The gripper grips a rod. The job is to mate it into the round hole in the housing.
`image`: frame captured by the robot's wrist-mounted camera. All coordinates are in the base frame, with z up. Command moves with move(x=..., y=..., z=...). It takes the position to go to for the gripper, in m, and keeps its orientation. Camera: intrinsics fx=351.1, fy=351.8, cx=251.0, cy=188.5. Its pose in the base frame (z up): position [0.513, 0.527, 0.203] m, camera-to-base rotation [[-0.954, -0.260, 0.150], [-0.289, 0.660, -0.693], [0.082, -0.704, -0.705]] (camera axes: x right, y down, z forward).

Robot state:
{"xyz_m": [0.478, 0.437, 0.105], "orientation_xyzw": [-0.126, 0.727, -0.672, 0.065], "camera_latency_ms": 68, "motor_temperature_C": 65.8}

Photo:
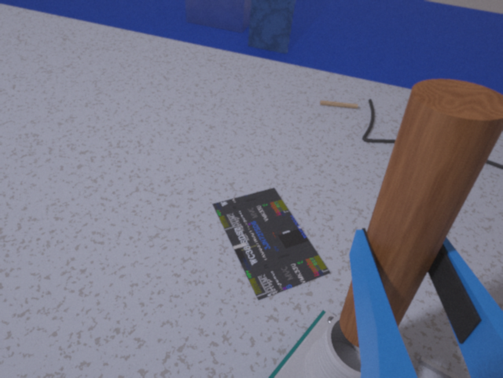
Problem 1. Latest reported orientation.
[-0.126, 0.727, -0.672, 0.065]
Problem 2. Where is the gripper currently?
[0.478, 0.437, 0.105]
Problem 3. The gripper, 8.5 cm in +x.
move(x=0.563, y=0.437, z=0.105)
